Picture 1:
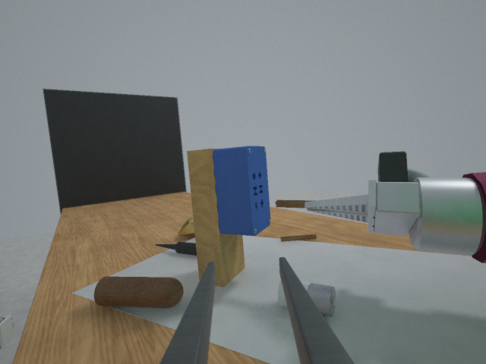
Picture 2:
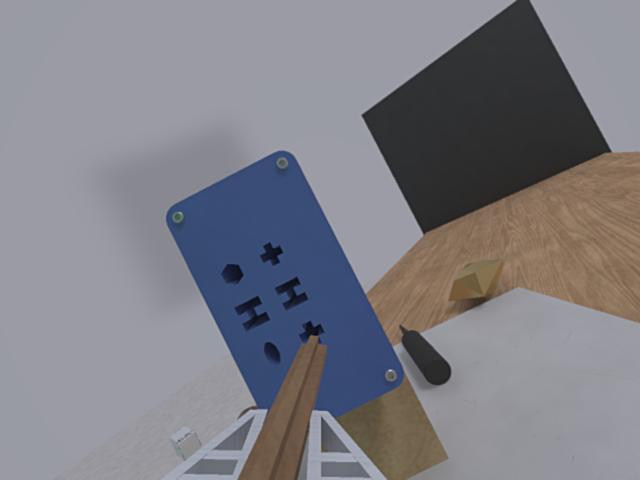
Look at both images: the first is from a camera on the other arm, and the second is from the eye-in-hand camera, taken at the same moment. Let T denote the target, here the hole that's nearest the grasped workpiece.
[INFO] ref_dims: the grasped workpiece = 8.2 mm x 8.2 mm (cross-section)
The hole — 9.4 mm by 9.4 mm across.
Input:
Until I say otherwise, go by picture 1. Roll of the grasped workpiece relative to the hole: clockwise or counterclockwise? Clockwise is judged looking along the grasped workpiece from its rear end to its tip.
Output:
clockwise
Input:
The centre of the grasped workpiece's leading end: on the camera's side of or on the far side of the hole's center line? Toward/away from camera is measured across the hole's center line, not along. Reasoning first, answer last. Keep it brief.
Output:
Picture 1: tip at [276, 203], hole at [261, 203]
Picture 2: tip at [314, 348], hole at [311, 333]
Let g be the gap along the axis, d the offset away from picture 1's camera, and s the offset downward in picture 1
s ≈ 0.3 mm
In picture 1 it looks 17.3 mm out along the axis: 0.92 g + 0.38 d = 17.3
In picture 2 it looks 1.7 mm across the axis (right is positive): 0.89 d + 0.47 s = 1.7
Solving: g = 18.1 mm, d = 1.8 mm
Final answer: far side
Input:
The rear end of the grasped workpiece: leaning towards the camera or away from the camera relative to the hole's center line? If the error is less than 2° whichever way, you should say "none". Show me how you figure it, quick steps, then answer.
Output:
If it were straight, the grasped workpiece would be seen about 71° from end-on
It's seen about 66° from end-on
Its rear end leans 71 - 66 = 5° towards the camera, so its tip points away from the camera
Final answer: towards
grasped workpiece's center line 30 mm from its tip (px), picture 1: [301, 204]
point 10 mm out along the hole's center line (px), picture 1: [269, 203]
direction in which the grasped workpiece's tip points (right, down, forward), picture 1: [-0.85, 0.02, 0.52]
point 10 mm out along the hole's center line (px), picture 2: [310, 341]
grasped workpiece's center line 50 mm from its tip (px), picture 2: [276, 455]
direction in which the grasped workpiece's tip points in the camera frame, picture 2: [0.11, -0.02, 0.99]
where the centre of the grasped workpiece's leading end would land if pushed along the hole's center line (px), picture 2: [316, 333]
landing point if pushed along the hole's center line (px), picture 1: [262, 203]
